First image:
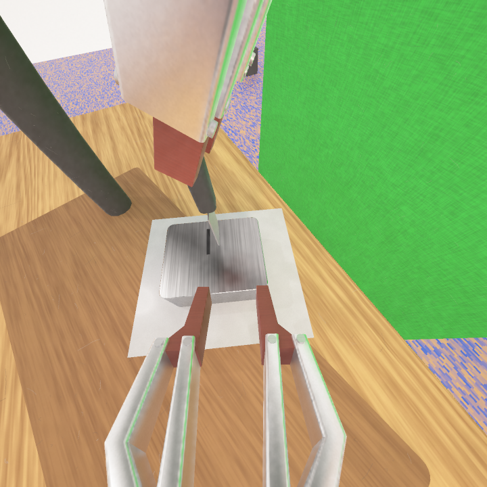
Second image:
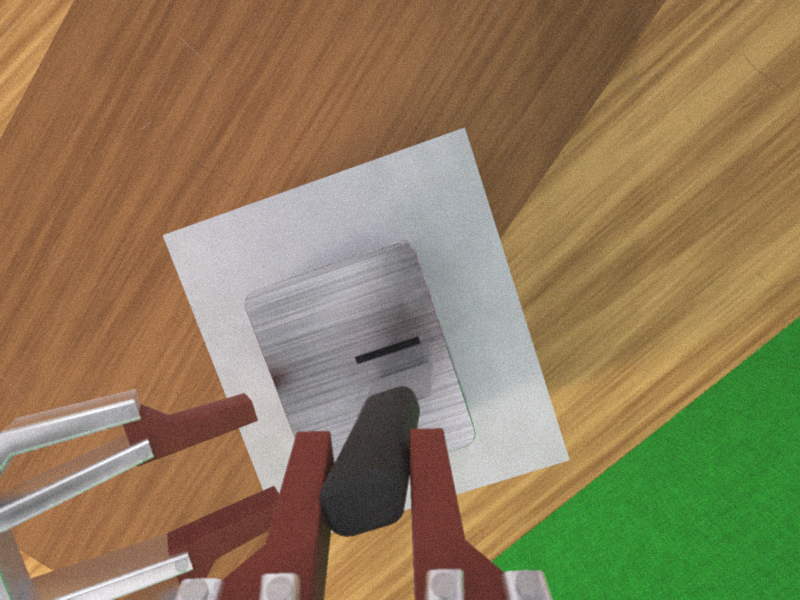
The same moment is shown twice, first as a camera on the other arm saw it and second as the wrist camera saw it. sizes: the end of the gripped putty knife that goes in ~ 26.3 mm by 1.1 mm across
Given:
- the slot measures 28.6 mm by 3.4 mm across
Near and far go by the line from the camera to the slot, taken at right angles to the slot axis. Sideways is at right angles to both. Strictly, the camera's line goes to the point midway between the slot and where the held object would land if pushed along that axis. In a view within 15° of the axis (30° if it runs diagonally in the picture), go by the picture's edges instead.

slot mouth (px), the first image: (208, 241)
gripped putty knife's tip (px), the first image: (219, 236)
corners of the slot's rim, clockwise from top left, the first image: (206, 229), (210, 228), (210, 254), (206, 254)
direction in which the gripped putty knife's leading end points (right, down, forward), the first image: [0.05, 0.44, 0.90]
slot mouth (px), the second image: (387, 350)
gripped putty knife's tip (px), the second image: (404, 371)
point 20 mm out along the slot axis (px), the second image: (384, 361)
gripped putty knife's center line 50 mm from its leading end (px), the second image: (392, 408)
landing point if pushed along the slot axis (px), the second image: (404, 370)
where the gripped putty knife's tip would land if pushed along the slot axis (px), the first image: (219, 236)
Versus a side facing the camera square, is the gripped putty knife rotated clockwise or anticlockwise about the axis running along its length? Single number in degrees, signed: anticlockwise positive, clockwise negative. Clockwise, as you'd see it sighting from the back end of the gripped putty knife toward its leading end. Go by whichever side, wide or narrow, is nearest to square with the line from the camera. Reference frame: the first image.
-13.9
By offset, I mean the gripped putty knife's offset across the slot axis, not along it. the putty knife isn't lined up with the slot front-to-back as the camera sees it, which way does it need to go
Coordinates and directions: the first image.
forward, toward the camera
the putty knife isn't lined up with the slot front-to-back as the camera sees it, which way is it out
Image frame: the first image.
back, away from the camera
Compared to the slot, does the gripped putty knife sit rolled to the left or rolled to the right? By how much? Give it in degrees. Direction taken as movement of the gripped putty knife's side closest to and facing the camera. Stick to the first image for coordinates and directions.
right, 1.3 degrees
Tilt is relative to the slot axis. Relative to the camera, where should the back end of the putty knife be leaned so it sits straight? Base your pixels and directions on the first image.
Away from the camera
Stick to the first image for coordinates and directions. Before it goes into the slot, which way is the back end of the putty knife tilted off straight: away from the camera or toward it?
The back end is tilted 2.2° toward the camera.
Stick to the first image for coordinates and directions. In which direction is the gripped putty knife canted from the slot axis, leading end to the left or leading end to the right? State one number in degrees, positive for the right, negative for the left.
2.4
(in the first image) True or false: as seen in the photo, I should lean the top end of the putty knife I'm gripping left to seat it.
False
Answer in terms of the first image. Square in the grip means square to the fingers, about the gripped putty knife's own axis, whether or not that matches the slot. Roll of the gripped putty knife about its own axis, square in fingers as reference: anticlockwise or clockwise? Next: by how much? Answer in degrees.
anticlockwise, 18.8 degrees
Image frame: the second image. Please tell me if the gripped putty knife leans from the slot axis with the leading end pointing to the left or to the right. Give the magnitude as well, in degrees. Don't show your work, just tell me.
right, 3.2 degrees
